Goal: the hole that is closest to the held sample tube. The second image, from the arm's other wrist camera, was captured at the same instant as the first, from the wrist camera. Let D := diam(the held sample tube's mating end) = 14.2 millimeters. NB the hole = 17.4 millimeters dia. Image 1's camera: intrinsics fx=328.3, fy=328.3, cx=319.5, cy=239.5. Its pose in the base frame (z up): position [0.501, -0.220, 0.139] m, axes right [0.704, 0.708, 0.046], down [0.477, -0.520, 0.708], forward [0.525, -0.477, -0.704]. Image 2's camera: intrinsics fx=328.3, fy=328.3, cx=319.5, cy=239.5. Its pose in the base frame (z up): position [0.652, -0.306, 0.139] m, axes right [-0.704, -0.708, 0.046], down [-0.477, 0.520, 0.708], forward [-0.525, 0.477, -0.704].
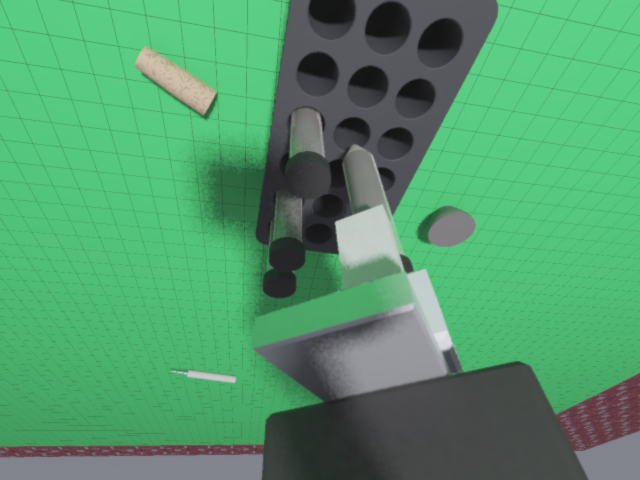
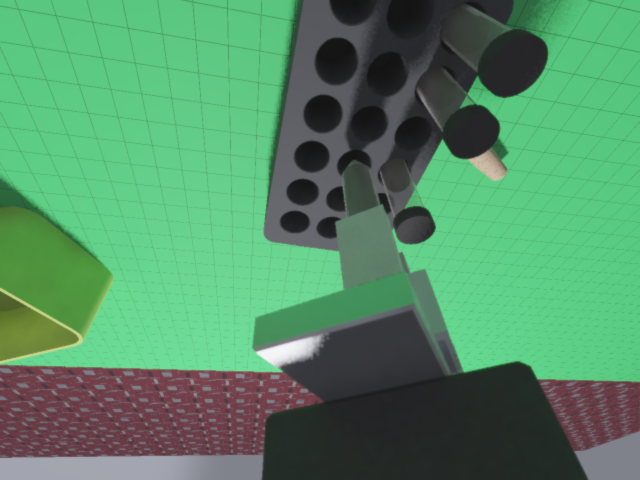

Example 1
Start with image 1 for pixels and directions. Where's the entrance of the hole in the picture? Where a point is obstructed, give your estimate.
(352, 135)
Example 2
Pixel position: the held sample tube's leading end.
(354, 147)
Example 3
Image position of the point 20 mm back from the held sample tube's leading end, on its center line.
(360, 173)
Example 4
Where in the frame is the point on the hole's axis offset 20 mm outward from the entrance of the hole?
(357, 157)
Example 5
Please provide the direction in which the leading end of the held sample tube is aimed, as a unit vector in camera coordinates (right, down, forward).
[-0.07, -0.74, 0.67]
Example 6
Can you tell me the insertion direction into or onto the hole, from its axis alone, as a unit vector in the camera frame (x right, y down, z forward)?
[-0.05, -0.71, 0.70]
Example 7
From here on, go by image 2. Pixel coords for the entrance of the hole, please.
(354, 165)
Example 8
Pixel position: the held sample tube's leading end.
(354, 163)
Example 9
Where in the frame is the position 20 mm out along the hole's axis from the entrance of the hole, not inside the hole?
(359, 188)
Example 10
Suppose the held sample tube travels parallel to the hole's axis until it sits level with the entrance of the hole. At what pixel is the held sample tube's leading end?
(353, 158)
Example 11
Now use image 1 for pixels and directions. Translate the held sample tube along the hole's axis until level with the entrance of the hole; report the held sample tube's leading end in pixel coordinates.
(353, 143)
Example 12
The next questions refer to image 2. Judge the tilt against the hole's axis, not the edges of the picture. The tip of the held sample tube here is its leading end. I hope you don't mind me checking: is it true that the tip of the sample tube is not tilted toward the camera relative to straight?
Yes
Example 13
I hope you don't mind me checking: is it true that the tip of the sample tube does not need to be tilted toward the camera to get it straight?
No
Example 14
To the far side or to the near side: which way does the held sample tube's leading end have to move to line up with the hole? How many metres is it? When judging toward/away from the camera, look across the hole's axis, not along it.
0.004 m to the far side
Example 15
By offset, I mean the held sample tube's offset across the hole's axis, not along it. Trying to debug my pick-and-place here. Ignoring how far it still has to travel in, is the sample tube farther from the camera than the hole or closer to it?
Closer
